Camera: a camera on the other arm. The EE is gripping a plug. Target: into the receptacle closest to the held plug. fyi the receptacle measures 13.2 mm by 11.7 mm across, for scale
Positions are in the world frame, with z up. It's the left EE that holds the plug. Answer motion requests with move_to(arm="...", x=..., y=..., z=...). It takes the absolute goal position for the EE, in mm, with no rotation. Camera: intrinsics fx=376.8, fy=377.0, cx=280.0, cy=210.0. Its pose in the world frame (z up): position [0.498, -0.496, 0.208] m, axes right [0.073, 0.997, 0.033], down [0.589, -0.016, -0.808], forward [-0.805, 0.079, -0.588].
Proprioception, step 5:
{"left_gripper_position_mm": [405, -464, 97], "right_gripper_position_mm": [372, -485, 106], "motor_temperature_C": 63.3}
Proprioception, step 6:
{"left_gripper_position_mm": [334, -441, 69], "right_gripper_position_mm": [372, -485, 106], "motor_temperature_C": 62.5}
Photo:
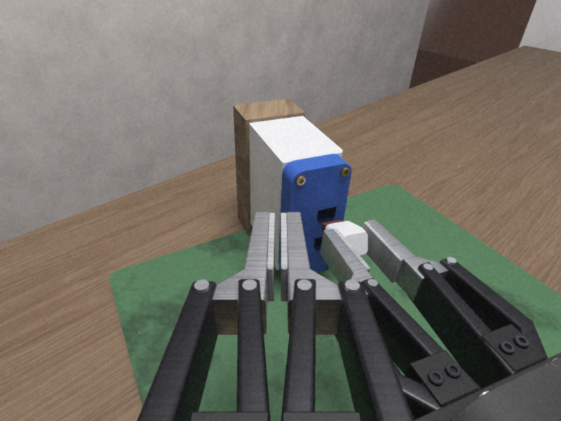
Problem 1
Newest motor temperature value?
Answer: 62.5 C
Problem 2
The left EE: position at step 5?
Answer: [405, -464, 97]
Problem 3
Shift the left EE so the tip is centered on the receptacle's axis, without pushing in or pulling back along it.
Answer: move_to(arm="left", x=334, y=-442, z=76)
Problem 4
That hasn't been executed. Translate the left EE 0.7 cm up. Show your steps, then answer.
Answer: Now at [334, -441, 69]
Move by [0, 0, 7]
x: 334 + 0 = 334
y: -441 + 0 = -441
z: 69 + 7 = 76
=> move_to(arm="left", x=334, y=-441, z=76)
